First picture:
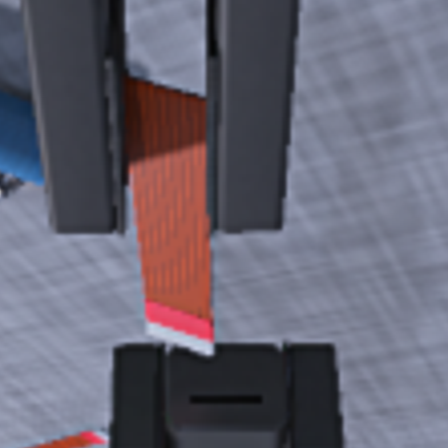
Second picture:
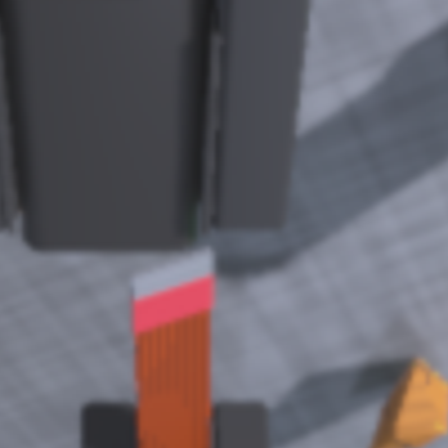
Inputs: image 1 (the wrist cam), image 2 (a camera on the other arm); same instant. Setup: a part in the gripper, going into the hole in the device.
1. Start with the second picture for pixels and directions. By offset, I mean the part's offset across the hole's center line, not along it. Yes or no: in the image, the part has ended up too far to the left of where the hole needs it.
No
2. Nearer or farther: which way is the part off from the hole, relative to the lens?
Farther
